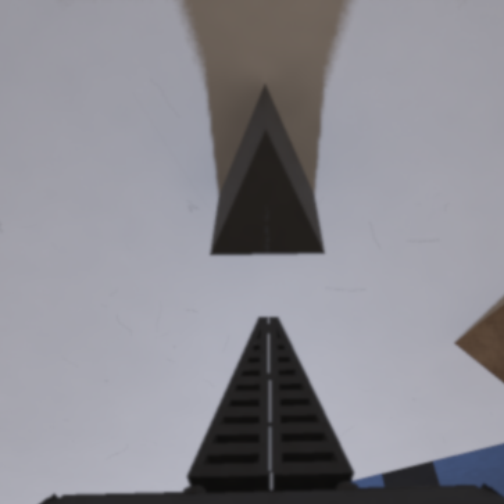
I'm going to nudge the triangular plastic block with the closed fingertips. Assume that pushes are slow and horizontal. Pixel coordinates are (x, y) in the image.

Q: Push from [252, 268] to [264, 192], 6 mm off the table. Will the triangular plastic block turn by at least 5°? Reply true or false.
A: false

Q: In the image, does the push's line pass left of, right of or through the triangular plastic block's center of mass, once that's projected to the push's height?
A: Through it

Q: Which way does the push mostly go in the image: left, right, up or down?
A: up
